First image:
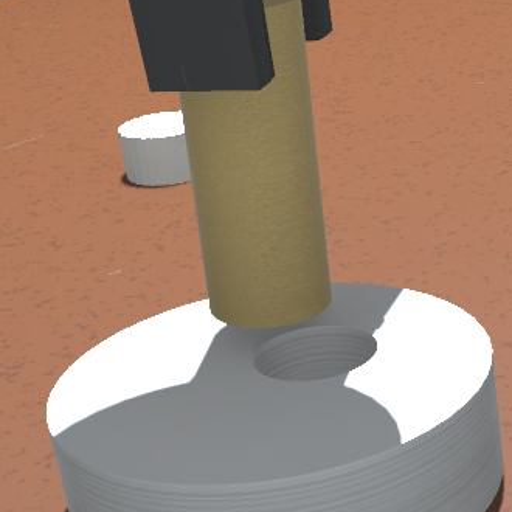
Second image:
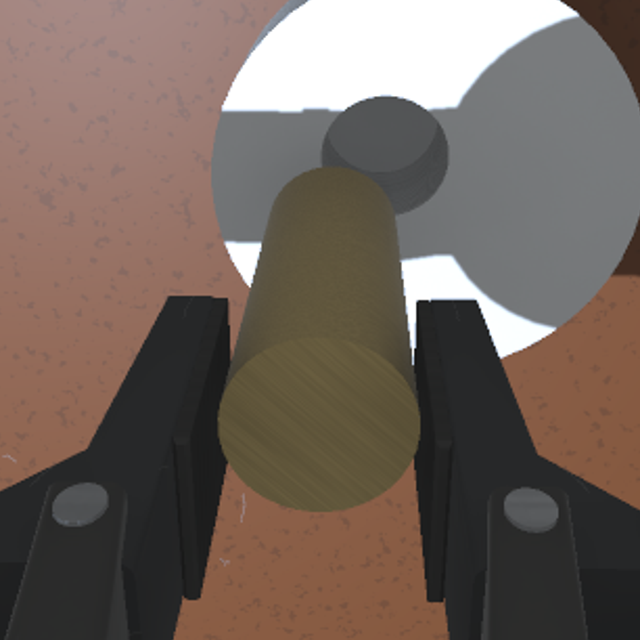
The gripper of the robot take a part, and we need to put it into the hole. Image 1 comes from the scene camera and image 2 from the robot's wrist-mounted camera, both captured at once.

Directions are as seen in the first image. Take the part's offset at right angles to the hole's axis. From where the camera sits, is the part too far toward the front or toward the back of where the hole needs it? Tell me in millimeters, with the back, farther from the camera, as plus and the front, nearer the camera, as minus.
+14.1 mm

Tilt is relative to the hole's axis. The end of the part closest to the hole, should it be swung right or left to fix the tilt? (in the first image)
It should be swung right.

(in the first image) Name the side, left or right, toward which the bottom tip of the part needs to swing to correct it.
right

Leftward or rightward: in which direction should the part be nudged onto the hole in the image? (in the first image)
Rightward

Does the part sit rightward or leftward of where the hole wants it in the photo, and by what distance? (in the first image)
Leftward, 7.1 mm

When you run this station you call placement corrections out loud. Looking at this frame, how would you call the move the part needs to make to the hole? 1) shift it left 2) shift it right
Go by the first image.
2
